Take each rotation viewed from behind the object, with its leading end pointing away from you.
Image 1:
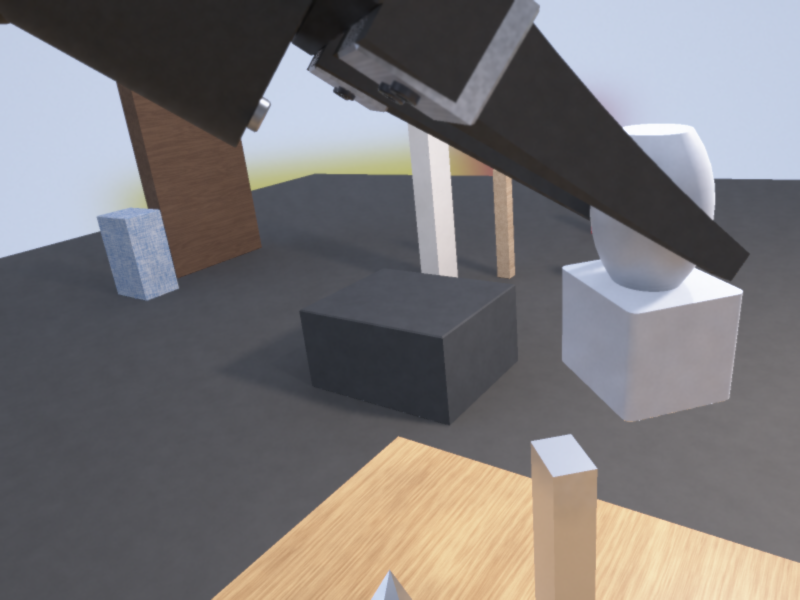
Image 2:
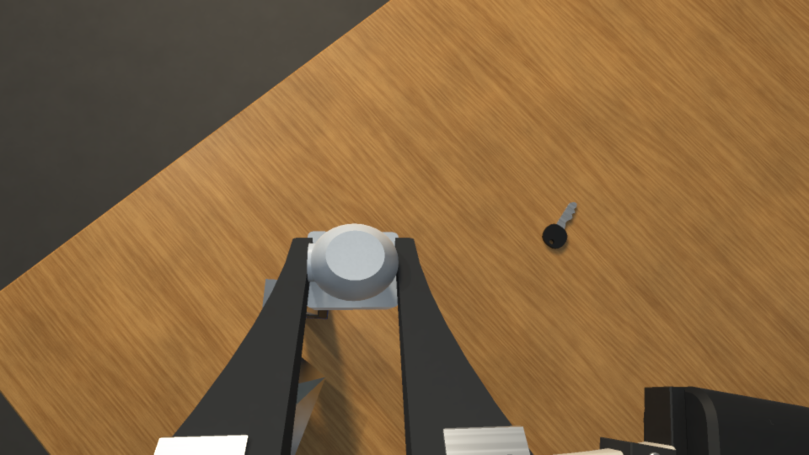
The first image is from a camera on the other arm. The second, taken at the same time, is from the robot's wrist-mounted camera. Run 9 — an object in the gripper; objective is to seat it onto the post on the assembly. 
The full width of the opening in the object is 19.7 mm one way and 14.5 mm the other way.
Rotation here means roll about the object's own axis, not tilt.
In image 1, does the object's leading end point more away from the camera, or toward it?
away
